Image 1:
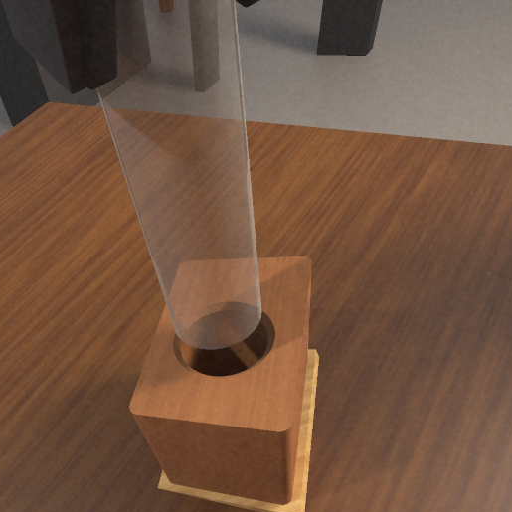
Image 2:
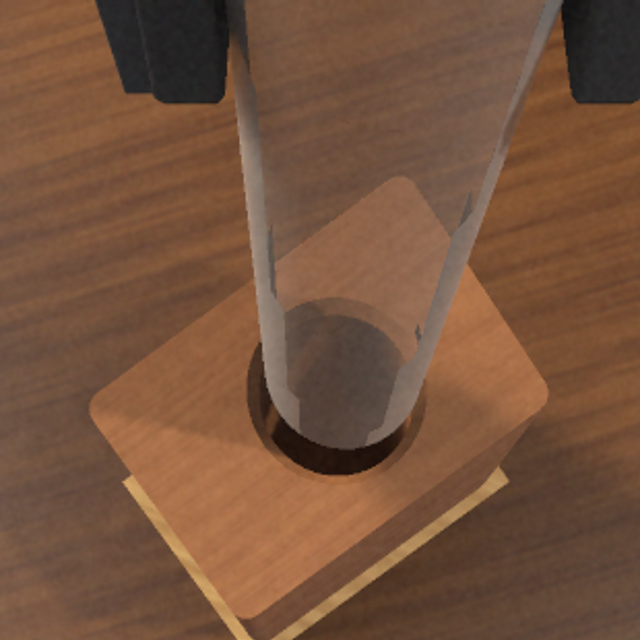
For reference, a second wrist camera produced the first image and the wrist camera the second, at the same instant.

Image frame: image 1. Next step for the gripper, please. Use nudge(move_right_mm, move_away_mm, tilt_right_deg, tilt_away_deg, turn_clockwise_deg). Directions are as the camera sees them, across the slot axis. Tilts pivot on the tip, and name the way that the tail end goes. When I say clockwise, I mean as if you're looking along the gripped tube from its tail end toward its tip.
nudge(0.5, 0.6, 0, 0, 0)
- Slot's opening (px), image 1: [222, 337]
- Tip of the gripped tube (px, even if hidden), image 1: [216, 318]
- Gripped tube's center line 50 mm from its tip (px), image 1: [181, 148]
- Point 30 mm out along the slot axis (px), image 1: [207, 260]
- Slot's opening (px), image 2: [337, 392]
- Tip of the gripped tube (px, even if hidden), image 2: [343, 369]
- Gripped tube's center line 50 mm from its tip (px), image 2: [366, 184]
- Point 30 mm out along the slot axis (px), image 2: [344, 312]
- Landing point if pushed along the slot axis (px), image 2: [341, 391]
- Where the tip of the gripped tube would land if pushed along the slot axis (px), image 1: [220, 339]
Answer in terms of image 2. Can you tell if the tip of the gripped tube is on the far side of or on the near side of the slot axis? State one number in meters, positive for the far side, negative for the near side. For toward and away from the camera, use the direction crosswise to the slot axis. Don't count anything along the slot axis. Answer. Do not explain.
0.0002
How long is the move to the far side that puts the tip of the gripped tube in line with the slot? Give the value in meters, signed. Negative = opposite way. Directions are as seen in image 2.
-0.0002
